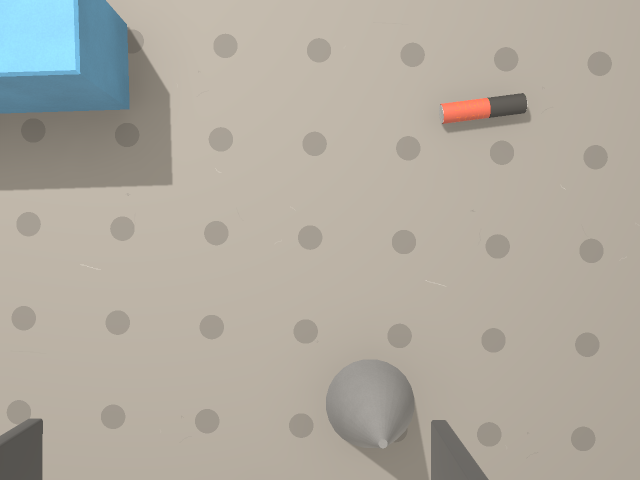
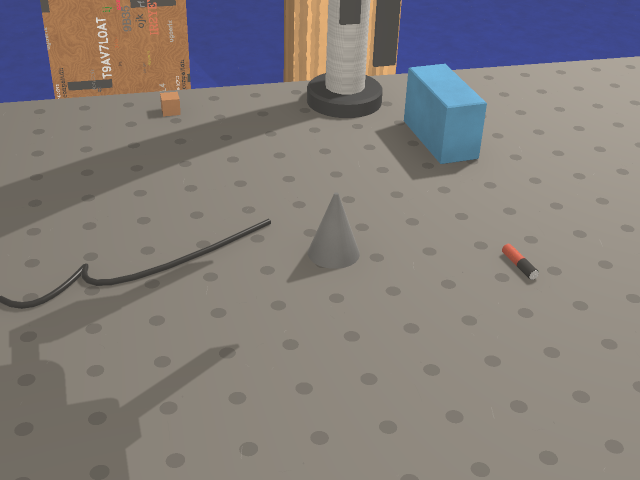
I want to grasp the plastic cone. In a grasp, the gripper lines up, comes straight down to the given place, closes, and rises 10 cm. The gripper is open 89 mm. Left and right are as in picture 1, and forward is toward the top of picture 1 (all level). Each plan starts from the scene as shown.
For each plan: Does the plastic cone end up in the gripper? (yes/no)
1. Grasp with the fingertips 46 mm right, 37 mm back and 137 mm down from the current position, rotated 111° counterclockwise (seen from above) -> yes
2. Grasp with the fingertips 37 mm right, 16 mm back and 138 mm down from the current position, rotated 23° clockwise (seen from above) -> no
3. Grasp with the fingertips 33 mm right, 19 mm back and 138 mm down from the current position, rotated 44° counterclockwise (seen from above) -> no
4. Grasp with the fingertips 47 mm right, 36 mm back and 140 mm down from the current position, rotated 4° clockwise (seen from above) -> yes
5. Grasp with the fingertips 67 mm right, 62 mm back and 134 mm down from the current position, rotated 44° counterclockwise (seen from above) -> no
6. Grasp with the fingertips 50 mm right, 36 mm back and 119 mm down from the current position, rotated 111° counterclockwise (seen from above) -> yes
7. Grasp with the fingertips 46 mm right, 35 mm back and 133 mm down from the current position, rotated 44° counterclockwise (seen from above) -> yes
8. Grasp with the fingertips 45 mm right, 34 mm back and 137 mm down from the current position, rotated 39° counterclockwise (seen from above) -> yes
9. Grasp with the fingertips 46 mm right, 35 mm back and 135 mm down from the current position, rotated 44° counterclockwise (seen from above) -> yes
